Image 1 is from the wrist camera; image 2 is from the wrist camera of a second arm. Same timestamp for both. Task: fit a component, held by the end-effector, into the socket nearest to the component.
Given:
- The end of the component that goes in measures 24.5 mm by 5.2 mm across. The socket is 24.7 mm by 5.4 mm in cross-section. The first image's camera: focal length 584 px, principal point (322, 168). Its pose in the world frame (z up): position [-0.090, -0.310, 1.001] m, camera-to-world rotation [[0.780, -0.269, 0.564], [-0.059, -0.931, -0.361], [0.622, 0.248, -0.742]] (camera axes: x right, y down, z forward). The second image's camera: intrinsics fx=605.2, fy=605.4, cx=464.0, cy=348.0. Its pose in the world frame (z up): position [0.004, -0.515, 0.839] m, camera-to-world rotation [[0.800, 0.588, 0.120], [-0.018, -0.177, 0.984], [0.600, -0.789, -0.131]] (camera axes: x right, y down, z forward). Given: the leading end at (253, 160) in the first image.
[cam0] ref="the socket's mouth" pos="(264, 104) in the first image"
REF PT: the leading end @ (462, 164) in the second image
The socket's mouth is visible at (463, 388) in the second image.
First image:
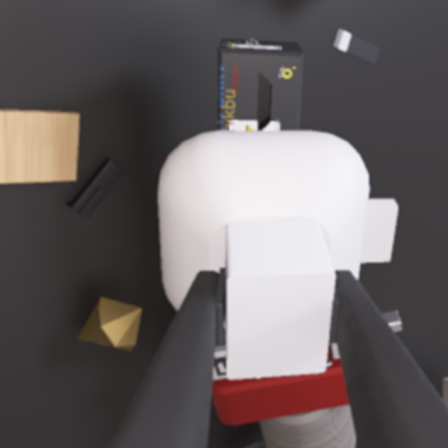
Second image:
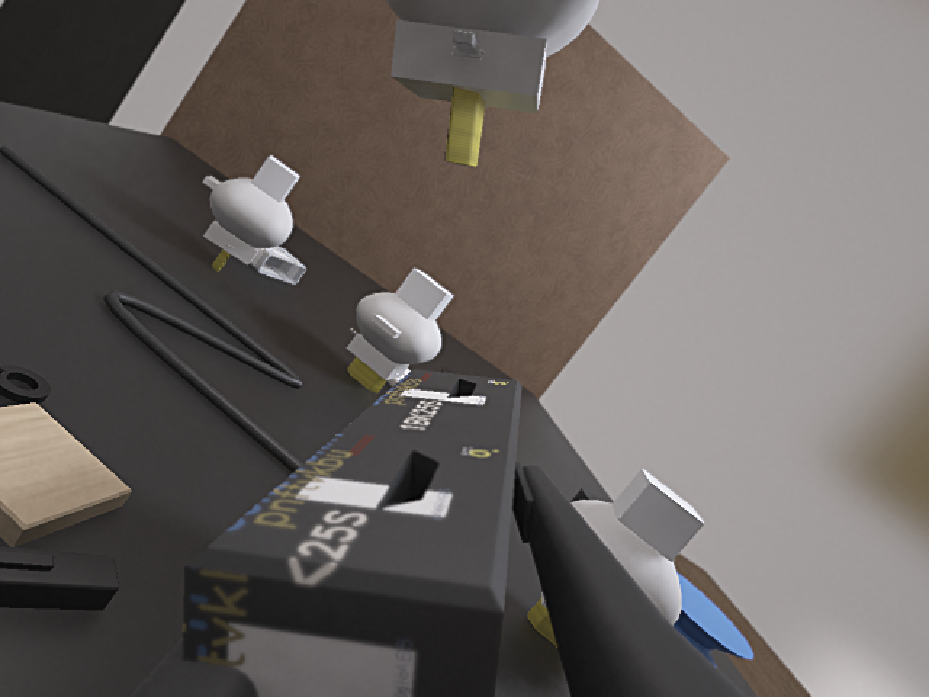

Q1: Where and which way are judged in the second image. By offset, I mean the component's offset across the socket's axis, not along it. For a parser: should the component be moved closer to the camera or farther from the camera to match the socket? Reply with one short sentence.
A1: It should be moved farther from the camera.
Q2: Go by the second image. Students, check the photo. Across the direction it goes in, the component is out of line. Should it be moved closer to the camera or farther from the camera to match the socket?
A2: Farther
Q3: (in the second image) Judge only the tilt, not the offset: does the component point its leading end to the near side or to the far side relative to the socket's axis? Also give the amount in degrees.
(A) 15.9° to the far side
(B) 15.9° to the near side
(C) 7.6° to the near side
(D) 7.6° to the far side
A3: D
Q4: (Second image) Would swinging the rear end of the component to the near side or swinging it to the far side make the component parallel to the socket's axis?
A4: far side
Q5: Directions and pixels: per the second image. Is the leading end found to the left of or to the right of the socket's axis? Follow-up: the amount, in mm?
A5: left, 4.9 mm
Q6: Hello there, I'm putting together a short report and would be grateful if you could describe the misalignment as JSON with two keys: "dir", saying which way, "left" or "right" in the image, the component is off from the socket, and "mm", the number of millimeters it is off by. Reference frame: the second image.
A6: {"dir": "left", "mm": 4.9}
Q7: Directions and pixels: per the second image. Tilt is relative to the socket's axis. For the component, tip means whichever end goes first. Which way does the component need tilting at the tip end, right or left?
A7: Right
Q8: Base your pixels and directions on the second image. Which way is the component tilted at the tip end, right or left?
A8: Left
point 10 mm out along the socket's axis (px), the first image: (264, 109)
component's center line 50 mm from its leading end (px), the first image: (267, 252)
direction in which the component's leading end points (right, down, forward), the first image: [-0.17, -0.44, 0.88]
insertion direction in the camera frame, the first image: [-0.12, -0.32, 0.94]
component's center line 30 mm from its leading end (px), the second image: (481, 20)
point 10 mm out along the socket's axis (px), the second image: (467, 349)
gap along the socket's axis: 53.6 mm
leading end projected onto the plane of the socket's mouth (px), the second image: (443, 391)
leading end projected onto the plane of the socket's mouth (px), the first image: (252, 117)
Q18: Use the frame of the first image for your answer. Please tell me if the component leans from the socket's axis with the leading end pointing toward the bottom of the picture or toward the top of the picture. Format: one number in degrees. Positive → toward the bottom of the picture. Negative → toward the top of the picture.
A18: -7.5
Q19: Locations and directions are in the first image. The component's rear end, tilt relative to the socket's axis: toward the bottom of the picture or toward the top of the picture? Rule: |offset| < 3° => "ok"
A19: down
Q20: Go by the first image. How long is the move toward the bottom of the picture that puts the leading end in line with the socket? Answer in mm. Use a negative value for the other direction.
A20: -5.4
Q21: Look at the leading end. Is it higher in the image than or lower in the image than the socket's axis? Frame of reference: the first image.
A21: lower
